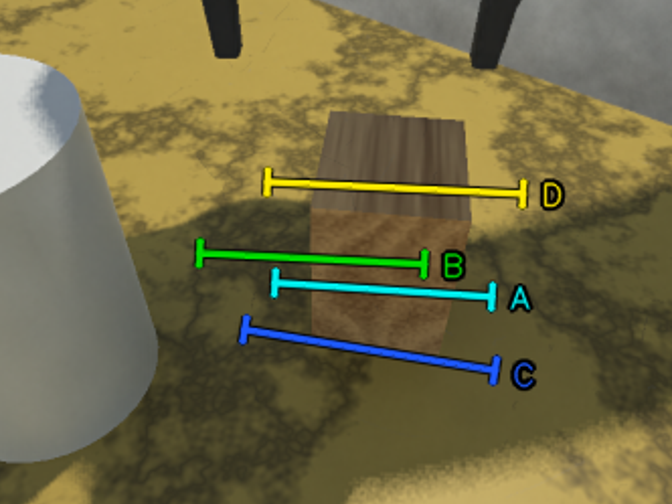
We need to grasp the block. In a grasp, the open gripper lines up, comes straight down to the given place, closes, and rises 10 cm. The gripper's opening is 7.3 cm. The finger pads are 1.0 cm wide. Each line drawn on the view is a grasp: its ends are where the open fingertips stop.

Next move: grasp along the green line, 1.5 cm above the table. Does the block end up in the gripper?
No
